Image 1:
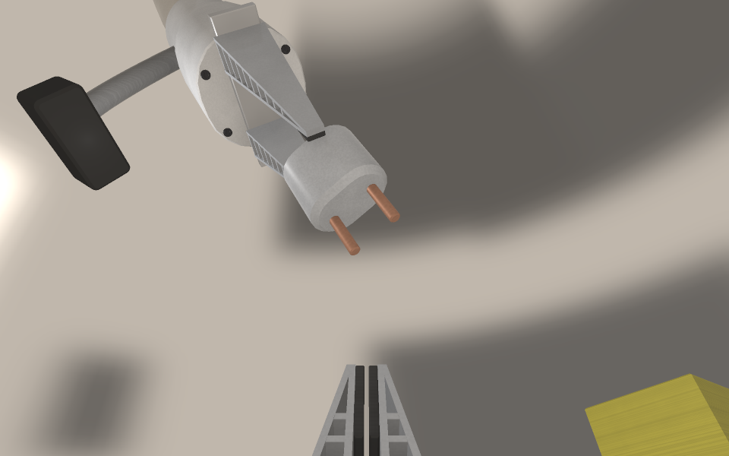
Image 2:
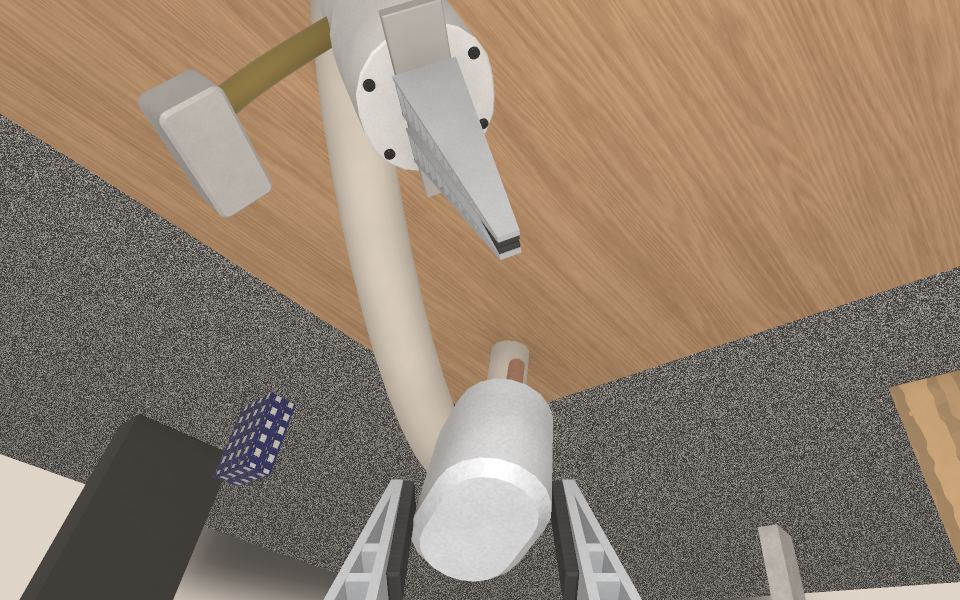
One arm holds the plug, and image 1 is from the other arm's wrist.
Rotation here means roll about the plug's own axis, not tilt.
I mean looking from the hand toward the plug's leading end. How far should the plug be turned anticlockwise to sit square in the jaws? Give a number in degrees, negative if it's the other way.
27

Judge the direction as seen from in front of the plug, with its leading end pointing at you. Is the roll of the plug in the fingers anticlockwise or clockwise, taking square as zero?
Anticlockwise
